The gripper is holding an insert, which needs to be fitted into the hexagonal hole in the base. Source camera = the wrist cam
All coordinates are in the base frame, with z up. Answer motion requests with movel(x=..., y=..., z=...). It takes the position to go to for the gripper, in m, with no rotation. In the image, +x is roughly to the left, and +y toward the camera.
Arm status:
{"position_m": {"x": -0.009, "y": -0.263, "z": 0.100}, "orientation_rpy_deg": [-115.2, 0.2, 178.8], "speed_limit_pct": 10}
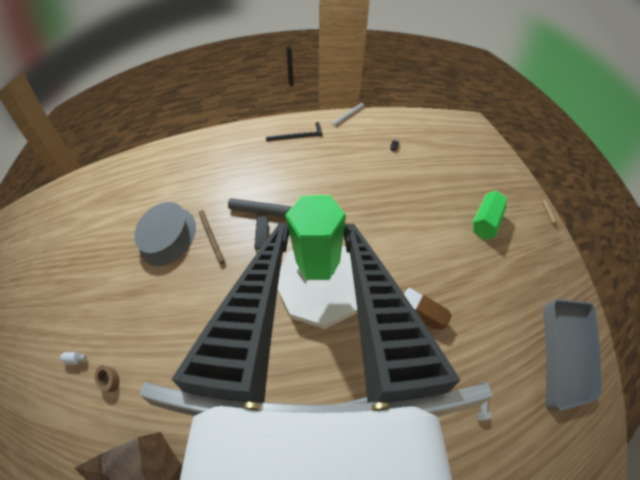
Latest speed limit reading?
10%
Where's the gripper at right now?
{"x": -0.009, "y": -0.263, "z": 0.100}
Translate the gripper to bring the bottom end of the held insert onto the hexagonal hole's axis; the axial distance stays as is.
movel(x=-0.008, y=-0.273, z=0.100)
